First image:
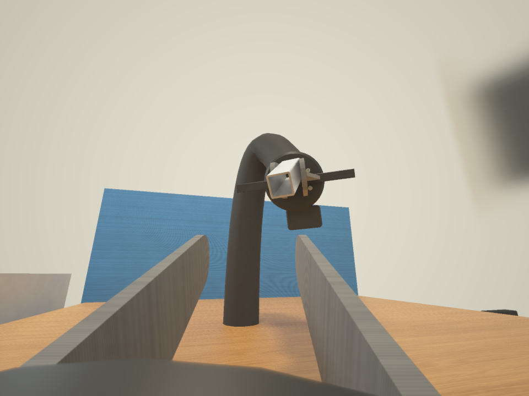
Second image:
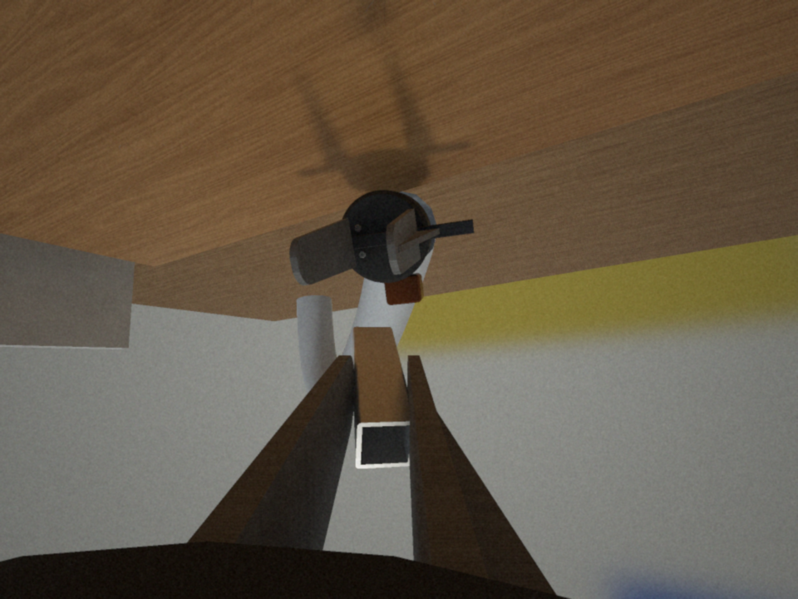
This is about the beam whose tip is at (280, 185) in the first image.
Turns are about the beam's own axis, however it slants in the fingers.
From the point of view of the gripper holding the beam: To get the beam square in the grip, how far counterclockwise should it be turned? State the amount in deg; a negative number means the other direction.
4
